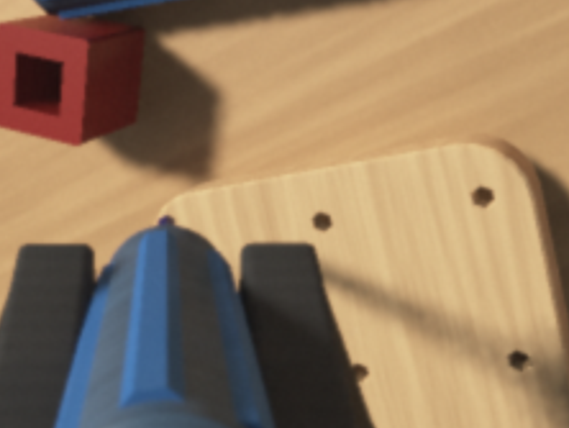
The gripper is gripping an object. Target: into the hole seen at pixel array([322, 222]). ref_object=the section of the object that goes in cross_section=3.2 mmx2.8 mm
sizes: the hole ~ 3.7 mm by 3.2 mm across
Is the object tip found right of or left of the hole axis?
Left
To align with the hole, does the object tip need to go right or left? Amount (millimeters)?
19.6 mm right
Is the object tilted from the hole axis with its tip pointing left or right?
Left
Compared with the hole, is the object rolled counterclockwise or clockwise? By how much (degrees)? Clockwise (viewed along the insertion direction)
Unclear from this view: somewhere between 40° clockwise and 7° clockwise. A closer look or another angle would help.
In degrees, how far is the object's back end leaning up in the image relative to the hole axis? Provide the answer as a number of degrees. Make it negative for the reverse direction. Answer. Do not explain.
6
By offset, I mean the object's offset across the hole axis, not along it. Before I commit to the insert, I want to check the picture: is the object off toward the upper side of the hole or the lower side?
It's off toward the upper side in the picture.
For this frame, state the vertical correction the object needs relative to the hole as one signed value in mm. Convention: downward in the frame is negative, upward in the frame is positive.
-2.9 mm
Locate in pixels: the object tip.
[166, 223]
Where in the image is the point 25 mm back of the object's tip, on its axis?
[167, 260]
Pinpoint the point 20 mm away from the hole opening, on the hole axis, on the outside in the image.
[282, 258]
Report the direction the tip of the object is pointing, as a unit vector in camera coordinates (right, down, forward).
[-0.02, -0.18, 0.98]
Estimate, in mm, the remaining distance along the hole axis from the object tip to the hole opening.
20.1 mm
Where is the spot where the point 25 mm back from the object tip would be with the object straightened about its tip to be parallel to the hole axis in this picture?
[86, 273]
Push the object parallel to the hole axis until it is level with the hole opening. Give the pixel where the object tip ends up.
[217, 192]
